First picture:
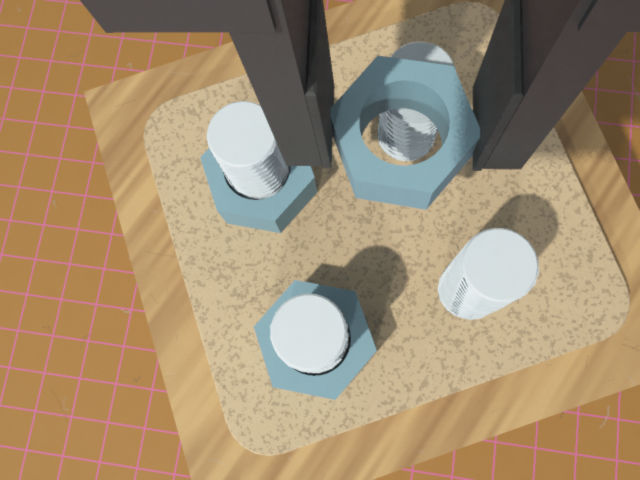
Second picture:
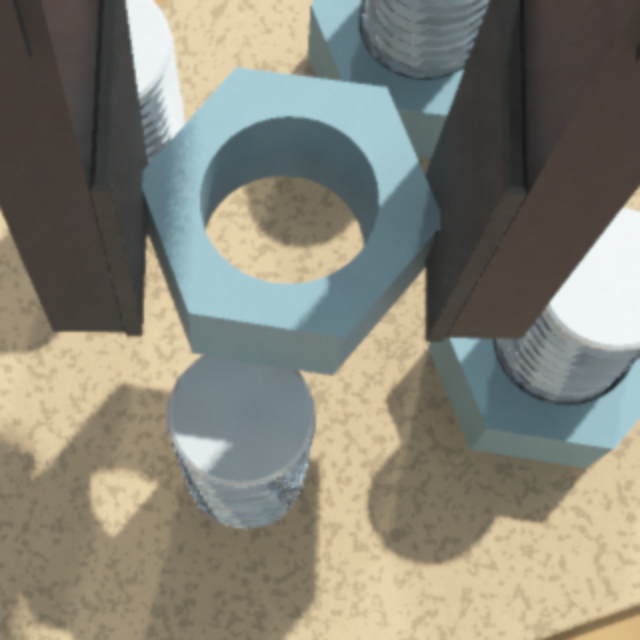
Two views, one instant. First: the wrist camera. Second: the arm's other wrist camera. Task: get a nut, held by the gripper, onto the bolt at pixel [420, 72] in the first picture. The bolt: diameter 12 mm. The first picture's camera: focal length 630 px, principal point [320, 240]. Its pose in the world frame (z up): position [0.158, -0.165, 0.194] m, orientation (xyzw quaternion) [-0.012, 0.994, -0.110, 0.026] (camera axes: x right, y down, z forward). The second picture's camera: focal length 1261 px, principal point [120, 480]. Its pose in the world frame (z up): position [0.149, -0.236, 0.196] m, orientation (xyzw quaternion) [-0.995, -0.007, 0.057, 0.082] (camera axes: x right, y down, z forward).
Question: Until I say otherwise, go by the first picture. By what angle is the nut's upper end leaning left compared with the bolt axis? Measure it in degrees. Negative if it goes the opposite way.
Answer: 1
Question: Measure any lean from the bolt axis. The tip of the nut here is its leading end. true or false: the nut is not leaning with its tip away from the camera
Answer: false
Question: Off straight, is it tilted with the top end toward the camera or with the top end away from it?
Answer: Top toward
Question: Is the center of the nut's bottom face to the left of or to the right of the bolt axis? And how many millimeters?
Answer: Left, 0.5 mm
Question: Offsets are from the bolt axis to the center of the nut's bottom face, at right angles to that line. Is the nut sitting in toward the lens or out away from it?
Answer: in
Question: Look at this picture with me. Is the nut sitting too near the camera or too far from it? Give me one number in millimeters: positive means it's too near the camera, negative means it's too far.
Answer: +13.5 mm
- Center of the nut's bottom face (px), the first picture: [401, 146]
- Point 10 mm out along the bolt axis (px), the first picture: [427, 40]
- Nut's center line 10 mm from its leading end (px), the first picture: [404, 122]
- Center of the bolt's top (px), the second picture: [240, 413]
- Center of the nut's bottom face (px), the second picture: [282, 251]
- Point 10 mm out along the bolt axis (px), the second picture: [238, 383]
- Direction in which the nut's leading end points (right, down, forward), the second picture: [0.08, 0.19, 0.98]
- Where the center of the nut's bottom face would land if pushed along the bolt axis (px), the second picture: [282, 253]
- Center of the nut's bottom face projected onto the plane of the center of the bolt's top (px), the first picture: [400, 147]
